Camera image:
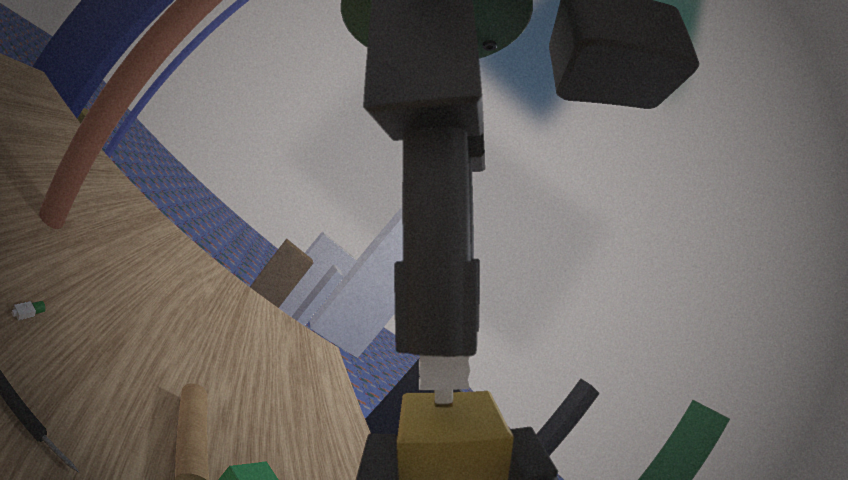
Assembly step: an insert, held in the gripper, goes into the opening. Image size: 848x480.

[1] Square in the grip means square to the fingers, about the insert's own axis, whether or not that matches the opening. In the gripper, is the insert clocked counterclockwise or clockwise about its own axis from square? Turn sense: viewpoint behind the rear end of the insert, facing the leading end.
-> Counterclockwise

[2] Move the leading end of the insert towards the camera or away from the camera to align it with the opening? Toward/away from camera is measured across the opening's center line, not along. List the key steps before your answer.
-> Leading end at (443, 399), opening at (443, 403)
Gap along the axis ≈ 2.8 mm
Pushed straight in, it lands at (443, 408)
Its miss has a component of 5.7 px towards the camera
Scale that way ≈ 1.66 px/mm
Offset = 5.7 / 1.66 = 3.4 mm
Answer: Away

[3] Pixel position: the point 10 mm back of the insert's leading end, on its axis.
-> (443, 365)

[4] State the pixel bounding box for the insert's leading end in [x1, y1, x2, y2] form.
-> [434, 395, 453, 403]

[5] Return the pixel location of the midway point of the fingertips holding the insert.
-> (443, 338)

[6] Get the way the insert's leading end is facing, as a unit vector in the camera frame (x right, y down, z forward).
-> [0.01, 1.00, -0.05]

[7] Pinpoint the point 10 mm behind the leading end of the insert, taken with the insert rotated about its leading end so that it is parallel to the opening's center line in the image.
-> (443, 365)
